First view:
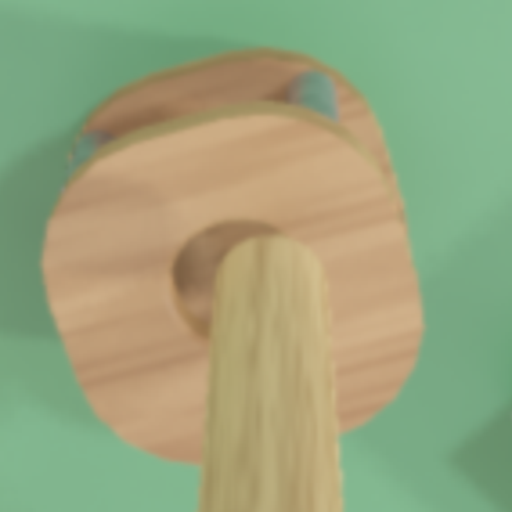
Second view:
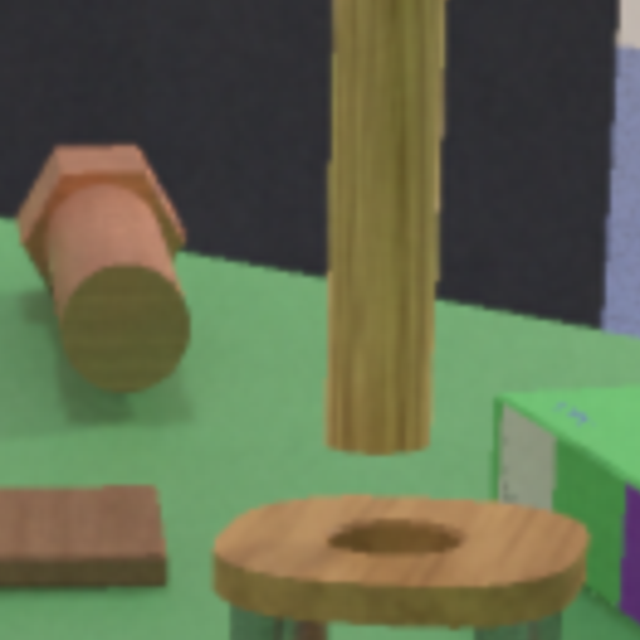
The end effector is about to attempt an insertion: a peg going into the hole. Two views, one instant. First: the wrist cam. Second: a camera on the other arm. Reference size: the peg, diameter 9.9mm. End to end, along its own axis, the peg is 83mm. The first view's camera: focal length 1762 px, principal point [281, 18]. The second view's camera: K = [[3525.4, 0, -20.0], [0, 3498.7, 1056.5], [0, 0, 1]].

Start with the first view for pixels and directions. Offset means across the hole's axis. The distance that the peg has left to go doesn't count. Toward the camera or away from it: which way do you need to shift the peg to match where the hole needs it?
Away

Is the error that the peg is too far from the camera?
No

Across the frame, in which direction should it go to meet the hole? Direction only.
left

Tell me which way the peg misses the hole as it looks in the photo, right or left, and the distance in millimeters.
Right, 3 millimeters
